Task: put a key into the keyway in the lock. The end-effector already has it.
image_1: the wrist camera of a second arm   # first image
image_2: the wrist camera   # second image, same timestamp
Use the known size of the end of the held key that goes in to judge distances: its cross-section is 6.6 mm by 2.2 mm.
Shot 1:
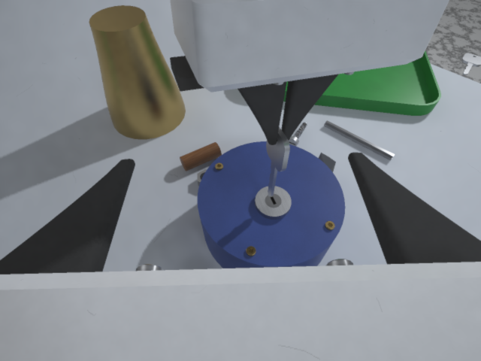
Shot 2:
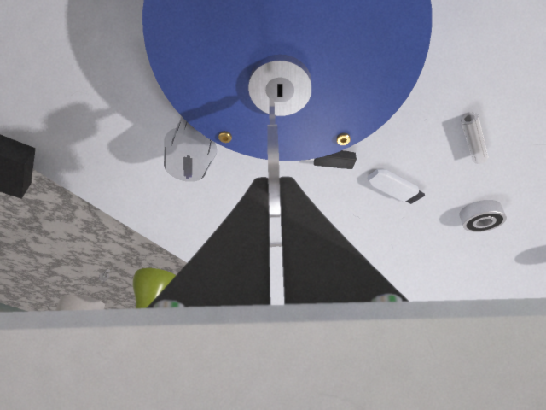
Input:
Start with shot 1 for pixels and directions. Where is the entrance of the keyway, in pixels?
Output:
[273, 200]

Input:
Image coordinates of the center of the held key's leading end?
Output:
[269, 195]

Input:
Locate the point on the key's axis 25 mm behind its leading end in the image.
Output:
[273, 170]

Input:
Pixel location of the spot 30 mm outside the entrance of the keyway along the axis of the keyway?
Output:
[277, 176]

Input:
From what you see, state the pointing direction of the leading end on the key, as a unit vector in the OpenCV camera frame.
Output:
[-0.03, 0.69, 0.72]

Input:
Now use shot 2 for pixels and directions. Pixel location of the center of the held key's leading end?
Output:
[271, 99]

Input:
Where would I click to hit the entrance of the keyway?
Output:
[279, 90]

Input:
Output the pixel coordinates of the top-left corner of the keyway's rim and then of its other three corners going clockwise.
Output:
[277, 83], [282, 83], [282, 97], [277, 97]

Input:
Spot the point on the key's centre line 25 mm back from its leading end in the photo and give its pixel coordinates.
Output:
[272, 134]

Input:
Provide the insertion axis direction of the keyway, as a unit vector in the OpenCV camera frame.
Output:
[0.05, -0.81, 0.58]

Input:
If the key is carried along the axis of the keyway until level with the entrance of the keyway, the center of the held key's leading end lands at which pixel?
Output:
[272, 88]

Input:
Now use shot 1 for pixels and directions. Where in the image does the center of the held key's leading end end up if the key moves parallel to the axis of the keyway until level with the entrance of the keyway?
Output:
[268, 200]

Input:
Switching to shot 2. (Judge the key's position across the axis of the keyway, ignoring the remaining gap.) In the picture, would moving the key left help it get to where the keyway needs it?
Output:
No

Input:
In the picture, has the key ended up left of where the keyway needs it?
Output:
Yes

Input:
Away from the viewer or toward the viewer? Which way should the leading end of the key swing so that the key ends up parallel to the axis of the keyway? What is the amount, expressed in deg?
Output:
toward, 7 degrees

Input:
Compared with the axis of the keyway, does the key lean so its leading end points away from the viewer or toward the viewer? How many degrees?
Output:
away, 7 degrees

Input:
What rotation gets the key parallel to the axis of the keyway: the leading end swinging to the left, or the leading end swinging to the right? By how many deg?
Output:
right, 3 degrees

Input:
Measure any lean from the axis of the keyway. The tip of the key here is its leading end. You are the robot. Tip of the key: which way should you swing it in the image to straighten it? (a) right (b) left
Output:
a
